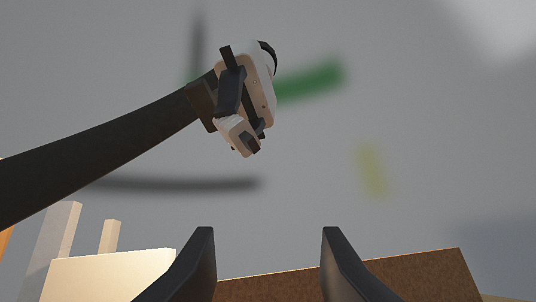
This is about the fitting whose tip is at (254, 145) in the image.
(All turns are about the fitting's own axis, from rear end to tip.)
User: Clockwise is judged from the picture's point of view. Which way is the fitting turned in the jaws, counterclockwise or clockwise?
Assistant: counterclockwise

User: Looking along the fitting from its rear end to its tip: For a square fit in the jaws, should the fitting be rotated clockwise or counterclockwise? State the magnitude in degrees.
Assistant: counterclockwise, 6°
